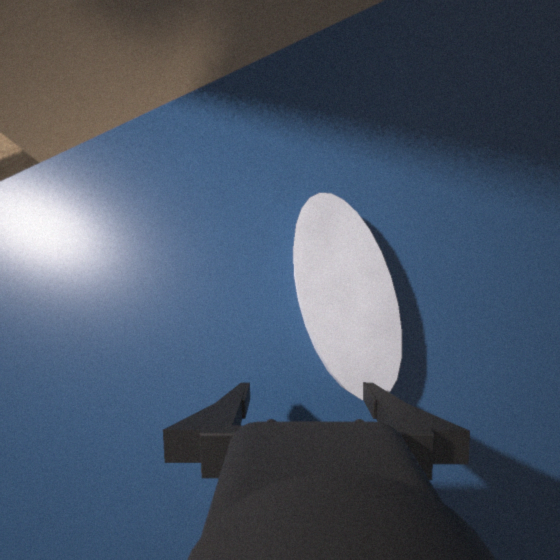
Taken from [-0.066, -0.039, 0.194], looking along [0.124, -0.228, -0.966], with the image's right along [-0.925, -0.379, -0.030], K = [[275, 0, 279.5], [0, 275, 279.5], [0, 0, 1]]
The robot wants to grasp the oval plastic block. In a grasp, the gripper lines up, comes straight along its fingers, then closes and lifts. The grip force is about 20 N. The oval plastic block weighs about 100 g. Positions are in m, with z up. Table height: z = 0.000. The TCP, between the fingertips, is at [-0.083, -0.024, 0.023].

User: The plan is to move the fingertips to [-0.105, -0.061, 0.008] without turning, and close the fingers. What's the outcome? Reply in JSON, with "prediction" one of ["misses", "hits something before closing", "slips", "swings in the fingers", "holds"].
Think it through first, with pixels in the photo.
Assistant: Open fingertips: [306, 345] and [407, 344]
Their height above the table: 0.008 m
Way in: clear.
The fingers overlap it by 0.011 m from their tips.
Width at the pads: 0.054 m
Once gripped, the pads press on it about 15° from head-on.
Weight: about 100 g
Center of mass: [342, 289]
The pads can hold that.
Answer: {"prediction": "holds"}

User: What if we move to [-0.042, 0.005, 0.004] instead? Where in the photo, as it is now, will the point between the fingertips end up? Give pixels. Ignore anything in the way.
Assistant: [227, 404]

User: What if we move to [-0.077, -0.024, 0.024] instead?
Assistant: [296, 386]

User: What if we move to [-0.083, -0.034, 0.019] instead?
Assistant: [312, 372]
